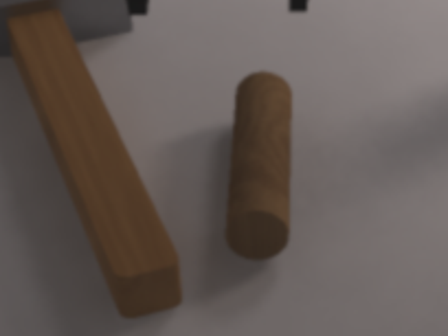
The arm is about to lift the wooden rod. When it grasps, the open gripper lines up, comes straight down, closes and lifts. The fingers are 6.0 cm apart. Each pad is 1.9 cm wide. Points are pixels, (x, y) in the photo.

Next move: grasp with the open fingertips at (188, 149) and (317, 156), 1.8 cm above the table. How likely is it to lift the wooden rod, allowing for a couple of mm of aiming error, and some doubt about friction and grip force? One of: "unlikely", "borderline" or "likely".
borderline
